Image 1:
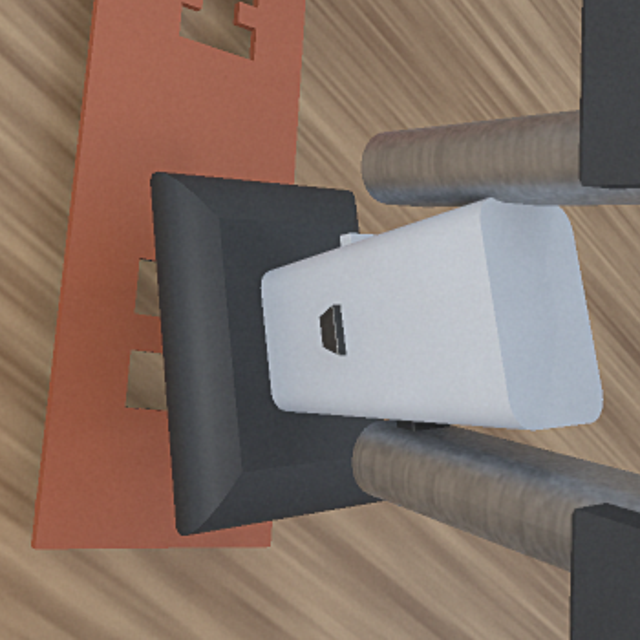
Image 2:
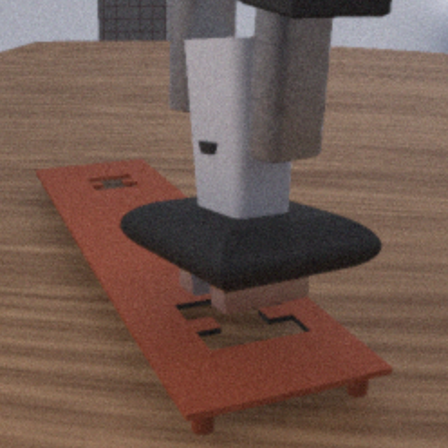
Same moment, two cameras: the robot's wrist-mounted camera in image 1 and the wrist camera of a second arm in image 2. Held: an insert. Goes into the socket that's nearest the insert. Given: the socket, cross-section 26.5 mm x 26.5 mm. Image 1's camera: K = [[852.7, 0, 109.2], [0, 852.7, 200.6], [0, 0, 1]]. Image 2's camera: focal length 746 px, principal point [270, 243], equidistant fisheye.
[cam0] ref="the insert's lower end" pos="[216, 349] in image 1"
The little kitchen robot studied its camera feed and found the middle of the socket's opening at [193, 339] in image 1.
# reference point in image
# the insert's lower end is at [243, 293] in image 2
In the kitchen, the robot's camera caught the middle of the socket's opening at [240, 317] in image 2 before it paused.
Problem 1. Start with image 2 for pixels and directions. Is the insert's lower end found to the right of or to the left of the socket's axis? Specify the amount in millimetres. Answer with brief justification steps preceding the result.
Leading end at [243, 293], socket at [240, 317]
Gap along the axis ≈ 7.4 mm
Pushed straight in, it lands at [242, 320]
Its miss has a component of 2.3 px to the right
Scale that way ≈ 3.95 px/mm
Offset = 2.3 / 3.95 = 0.6 mm
Final answer: Right, 0.6 mm
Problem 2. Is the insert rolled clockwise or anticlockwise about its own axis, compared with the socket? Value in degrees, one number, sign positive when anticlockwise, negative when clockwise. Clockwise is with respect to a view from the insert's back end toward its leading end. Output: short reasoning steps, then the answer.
Across its leading end, its midline runs from [203, 301] to [280, 285]
Matched to the socket, that would run from [201, 299] to [283, 287]
So it's rolled about 7° anticlockwise
Final answer: 7
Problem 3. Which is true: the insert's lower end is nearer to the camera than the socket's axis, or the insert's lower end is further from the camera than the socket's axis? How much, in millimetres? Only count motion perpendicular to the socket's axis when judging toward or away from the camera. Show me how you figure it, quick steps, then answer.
Image 2: leading end at [243, 293], socket at [240, 317]
Image 1: leading end at [216, 349], socket at [193, 339]
Let g be the gap along the axis, d the offset away from image 2's camera, and s the offset to the right in image 2
s ≈ 0.6 mm
In image 2 it looks 6.0 mm out along the axis: 0.9 g + 0.44 d = 6.0
In image 1 it looks 1.5 mm across the axis (down is positive): -0.88 d + 0.47 s = 1.5
Solving: g = 7.3 mm, d = -1.4 mm
Final answer: Nearer, 1.4 mm
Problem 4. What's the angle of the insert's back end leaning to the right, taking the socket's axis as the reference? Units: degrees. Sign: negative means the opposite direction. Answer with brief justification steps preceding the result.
Leading end at [243, 293]
50 mm back along its center line: [240, 89]
If it were straight, that would be at [247, 91]
The difference has a component of 6.5 px to the left
At about 4.33 px/mm, that's 6.5 / 4.33 = 1.5 mm
Its back end leans asin(1.5 / 50) = 2° that way, so its leading end points to the right
Final answer: -2
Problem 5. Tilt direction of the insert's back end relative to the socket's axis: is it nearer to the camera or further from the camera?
Further
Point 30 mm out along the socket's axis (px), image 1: [305, 343]
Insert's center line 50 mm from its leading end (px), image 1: [456, 320]
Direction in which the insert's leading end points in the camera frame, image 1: [-0.52, 0.22, 0.83]
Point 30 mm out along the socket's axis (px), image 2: [242, 204]
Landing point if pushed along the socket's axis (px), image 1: [192, 347]
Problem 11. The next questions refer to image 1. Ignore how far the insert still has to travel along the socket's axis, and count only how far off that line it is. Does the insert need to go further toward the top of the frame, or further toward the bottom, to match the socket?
Further toward the top
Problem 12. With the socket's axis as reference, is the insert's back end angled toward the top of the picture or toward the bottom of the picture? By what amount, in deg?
Up, 6°
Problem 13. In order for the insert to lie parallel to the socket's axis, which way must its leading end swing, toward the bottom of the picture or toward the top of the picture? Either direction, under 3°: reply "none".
Up
